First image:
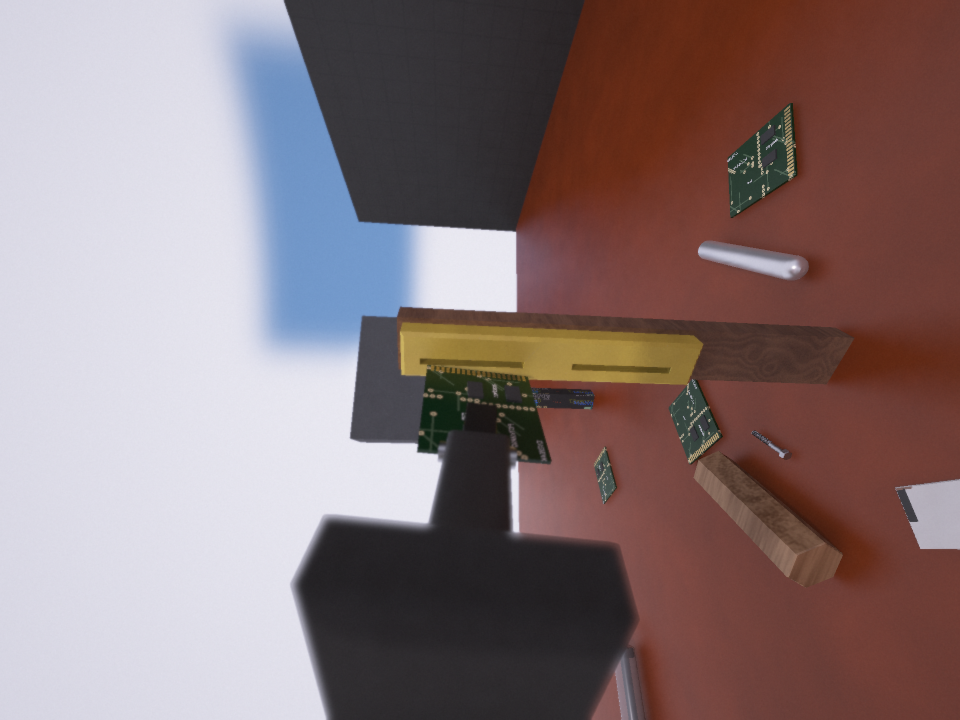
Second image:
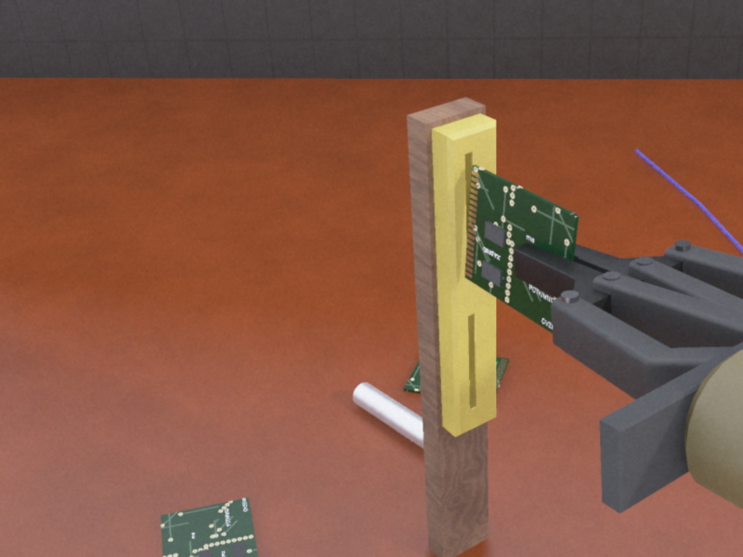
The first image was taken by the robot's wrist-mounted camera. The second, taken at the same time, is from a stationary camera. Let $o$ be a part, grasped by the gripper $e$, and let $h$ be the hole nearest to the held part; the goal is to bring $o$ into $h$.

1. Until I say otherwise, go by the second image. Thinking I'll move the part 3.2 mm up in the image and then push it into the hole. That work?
Not yet. Twist the part 5.3 degrees counterclockwise, as seen from its rear end. Then make that move, and slide it straight in.
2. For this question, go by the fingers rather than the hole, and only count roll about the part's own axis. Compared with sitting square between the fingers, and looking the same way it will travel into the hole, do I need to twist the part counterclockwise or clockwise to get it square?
counterclockwise
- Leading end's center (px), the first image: [477, 372]
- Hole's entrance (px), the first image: [472, 363]
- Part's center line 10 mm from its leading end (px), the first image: [479, 386]
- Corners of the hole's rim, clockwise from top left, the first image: [419, 358], [524, 362], [523, 368], [419, 364]
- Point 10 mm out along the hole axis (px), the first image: [473, 377]
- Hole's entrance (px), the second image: [469, 211]
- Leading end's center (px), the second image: [469, 222]
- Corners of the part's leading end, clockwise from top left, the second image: [471, 165], [475, 164], [467, 275], [464, 277]
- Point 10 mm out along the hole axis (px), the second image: [489, 221]
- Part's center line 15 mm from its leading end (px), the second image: [498, 239]
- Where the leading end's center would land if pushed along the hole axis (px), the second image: [464, 219]
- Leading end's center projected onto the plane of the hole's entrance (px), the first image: [477, 368]
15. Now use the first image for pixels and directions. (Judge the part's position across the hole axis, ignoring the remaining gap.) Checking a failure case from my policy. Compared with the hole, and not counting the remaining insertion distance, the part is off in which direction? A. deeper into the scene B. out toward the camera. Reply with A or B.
A
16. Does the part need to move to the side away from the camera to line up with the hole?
No
